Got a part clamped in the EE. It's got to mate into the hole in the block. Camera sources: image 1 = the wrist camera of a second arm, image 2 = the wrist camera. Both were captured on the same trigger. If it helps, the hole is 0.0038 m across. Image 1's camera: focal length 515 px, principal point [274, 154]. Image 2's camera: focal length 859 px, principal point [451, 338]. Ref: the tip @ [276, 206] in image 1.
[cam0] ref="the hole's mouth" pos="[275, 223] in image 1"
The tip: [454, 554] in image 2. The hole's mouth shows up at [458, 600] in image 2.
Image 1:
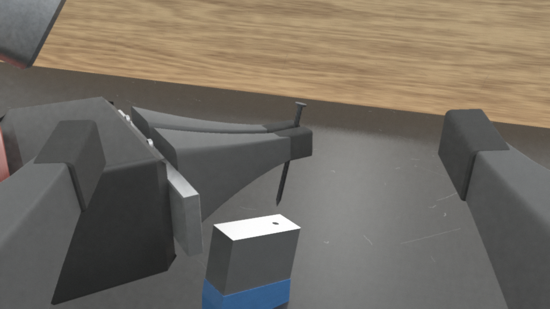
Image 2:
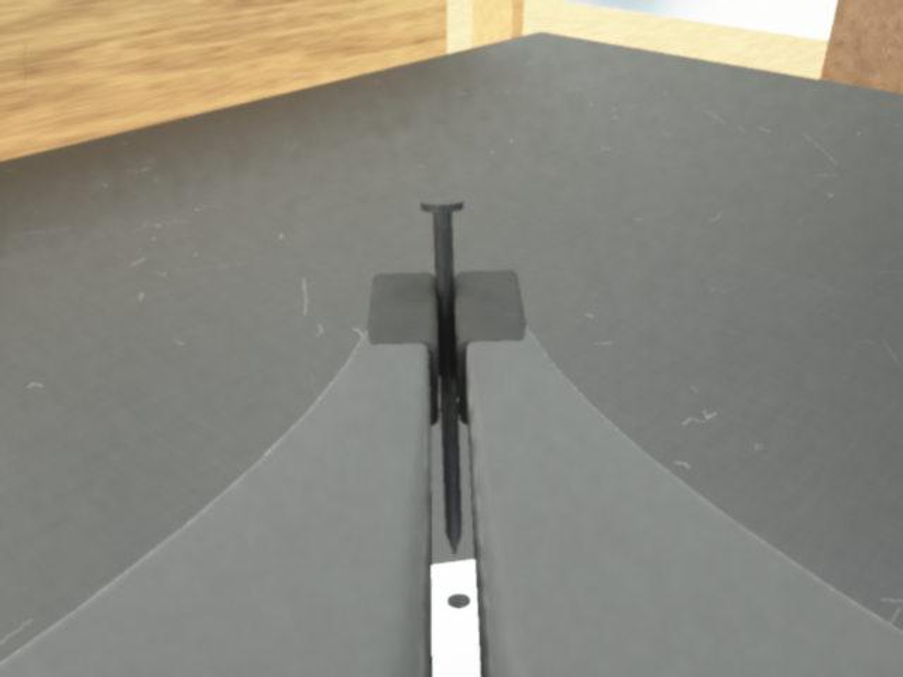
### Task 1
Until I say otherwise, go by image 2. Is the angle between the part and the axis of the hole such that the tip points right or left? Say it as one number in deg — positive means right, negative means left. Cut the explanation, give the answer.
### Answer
0

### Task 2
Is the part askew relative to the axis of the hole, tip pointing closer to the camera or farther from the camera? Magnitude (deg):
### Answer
3° closer

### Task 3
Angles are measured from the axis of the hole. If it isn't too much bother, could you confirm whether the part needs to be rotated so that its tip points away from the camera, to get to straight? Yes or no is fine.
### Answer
Yes
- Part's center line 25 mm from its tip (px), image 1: [288, 158]
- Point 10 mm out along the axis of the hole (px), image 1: [279, 205]
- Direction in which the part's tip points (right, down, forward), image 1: [-0.21, 0.95, 0.24]
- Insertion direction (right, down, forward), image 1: [-0.17, 0.95, 0.27]
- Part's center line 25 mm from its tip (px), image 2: [449, 398]
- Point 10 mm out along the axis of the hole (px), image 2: [457, 545]
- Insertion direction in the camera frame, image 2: [0.03, 0.93, 0.37]
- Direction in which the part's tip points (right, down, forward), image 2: [0.03, 0.95, 0.32]
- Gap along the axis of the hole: 9 mm
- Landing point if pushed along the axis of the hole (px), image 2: [456, 604]
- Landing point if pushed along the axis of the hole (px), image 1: [273, 223]
